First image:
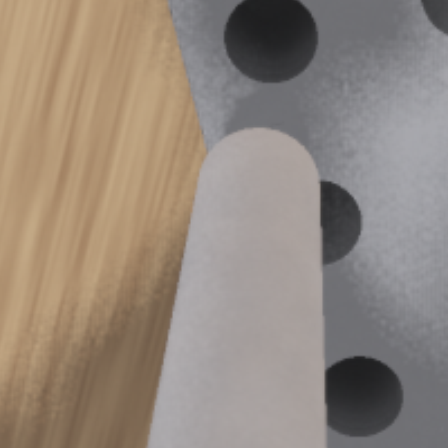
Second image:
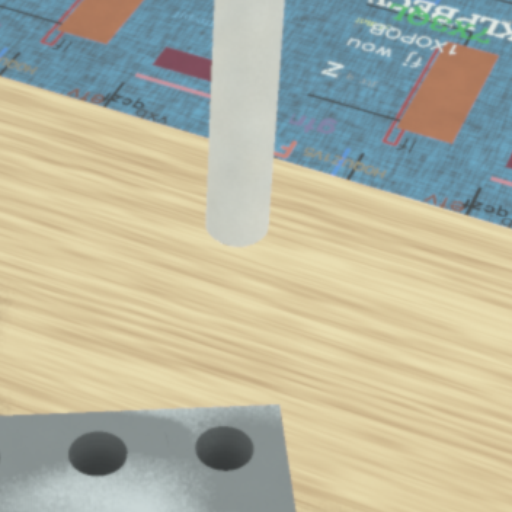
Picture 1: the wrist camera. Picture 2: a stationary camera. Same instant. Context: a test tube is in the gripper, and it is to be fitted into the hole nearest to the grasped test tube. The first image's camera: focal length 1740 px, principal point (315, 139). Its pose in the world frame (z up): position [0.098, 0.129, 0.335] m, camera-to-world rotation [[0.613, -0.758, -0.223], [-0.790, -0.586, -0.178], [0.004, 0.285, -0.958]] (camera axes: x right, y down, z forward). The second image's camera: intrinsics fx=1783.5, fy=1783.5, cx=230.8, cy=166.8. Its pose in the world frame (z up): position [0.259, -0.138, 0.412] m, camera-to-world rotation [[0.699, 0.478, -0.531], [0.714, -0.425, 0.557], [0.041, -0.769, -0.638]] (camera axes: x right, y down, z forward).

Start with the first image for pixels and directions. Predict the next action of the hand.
It's lined up and straight, so push it straight in.

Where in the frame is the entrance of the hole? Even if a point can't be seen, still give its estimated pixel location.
(271, 37)

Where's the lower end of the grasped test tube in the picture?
(259, 183)

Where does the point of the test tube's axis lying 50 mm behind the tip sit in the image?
(245, 345)

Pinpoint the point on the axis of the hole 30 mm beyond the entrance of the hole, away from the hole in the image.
(266, 83)

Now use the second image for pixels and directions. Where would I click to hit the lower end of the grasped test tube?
(236, 228)

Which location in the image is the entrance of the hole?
(224, 448)

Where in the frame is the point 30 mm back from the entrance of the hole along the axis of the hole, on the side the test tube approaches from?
(229, 369)

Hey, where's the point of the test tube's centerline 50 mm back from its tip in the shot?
(246, 58)

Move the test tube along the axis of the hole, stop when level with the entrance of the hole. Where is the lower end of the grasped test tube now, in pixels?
(224, 448)

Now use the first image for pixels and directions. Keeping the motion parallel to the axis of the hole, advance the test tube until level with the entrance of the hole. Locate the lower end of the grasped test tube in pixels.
(271, 38)

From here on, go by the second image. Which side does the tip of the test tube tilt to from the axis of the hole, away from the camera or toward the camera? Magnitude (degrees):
0°
